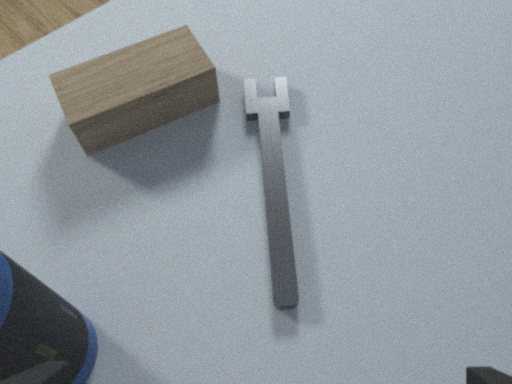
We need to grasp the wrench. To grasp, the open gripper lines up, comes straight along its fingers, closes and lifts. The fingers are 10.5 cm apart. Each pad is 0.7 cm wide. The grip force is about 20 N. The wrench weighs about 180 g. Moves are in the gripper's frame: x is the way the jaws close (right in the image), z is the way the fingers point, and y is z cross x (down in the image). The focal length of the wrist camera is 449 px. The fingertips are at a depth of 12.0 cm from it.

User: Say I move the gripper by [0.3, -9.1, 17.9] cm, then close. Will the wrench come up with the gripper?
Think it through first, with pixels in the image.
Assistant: Open fingertips: [193, 128] and [351, 128]
Their height above the table: 1.6 cm
Way in: clear.
Between the pads: nothing. They close 0.6 cm short of it.
Answer: No

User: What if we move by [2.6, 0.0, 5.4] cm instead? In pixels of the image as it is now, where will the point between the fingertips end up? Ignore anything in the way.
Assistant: [334, 318]

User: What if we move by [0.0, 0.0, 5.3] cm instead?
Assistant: [266, 318]

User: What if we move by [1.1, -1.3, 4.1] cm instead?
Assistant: [296, 292]

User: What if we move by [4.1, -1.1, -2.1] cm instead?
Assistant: [454, 363]

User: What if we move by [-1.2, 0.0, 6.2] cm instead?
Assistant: [236, 312]
